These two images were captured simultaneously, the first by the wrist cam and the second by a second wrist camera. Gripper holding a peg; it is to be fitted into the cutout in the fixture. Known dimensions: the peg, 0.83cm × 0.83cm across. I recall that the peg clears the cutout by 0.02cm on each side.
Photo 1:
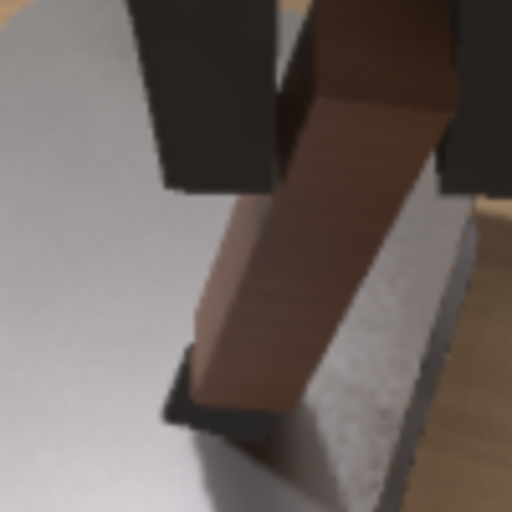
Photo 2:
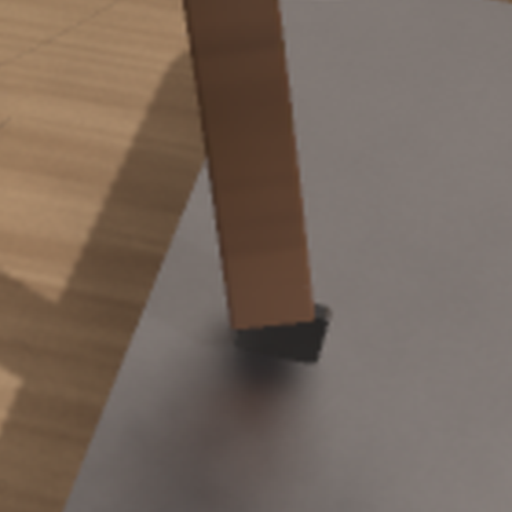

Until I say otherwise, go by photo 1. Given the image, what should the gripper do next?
Tilt the peg's upper end 9 degrees left and 15 degrees farther from the camera, pivoting on its lower end. Roll it 16 degrees clockwise, as seen from its upper end. Shift the peg 0.16 cm left. Then push it straight in.
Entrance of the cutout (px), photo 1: (225, 392)
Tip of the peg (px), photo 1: (246, 360)
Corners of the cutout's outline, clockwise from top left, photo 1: (188, 340), (293, 364), (263, 446), (157, 421)
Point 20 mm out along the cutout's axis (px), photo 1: (226, 222)
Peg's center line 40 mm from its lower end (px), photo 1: (357, 109)
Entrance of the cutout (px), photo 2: (283, 326)
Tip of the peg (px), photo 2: (270, 304)
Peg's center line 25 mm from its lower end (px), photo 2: (240, 67)
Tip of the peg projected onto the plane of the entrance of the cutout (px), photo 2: (267, 329)
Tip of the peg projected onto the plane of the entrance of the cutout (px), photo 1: (245, 388)
